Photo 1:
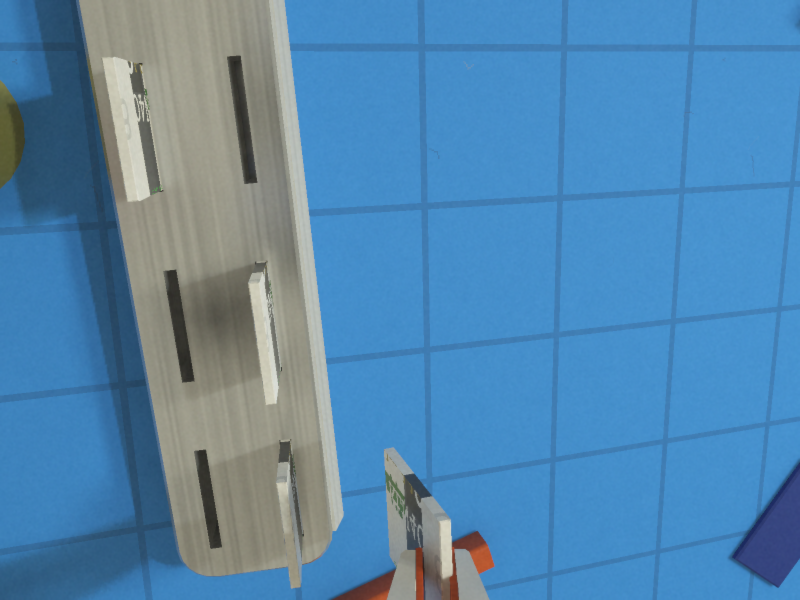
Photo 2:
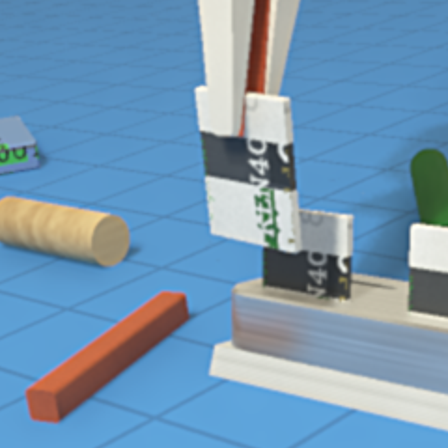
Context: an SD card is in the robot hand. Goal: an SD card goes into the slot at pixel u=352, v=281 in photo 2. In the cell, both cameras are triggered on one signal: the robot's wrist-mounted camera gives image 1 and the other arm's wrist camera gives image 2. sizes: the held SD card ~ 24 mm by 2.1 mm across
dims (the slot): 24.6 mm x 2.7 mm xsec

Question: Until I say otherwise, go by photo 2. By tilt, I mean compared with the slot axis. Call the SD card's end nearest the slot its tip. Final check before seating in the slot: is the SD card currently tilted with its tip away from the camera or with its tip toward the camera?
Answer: It is tilted with its tip 10.5° away from the camera.
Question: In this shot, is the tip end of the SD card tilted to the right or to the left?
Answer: It's tilted to the right.
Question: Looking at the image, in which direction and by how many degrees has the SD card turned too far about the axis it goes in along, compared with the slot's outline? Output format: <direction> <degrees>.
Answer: clockwise 2.6
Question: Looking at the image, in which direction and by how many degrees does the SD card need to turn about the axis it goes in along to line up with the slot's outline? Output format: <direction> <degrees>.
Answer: counterclockwise 2.6
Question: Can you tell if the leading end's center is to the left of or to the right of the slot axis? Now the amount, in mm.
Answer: 22 mm left
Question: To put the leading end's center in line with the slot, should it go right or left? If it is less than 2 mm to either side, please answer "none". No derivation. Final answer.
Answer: Right
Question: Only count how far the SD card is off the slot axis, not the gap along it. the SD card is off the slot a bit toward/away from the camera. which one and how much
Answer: toward, 33 mm
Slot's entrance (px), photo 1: (208, 500)
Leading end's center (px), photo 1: (391, 502)
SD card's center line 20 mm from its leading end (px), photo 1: (423, 550)
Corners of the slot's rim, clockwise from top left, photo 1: (193, 450), (206, 449), (222, 547), (210, 549)
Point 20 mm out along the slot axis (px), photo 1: (193, 551)
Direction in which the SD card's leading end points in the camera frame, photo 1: [-0.30, -0.18, 0.94]
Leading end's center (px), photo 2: (255, 242)
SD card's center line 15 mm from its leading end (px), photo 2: (249, 174)
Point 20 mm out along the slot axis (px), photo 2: (354, 198)
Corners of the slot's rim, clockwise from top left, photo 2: (308, 275), (314, 274), (398, 287), (391, 289)
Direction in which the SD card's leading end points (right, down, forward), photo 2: [0.09, 0.87, 0.48]
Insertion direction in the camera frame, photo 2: [-0.01, 0.95, 0.32]
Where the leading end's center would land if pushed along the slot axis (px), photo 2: (255, 312)
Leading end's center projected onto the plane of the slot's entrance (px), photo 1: (384, 467)
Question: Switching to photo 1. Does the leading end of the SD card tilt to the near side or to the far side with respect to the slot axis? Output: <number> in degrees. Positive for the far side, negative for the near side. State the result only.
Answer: 4.1
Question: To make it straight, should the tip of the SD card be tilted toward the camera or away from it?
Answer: The tip should be tilted 4.1° toward the camera.
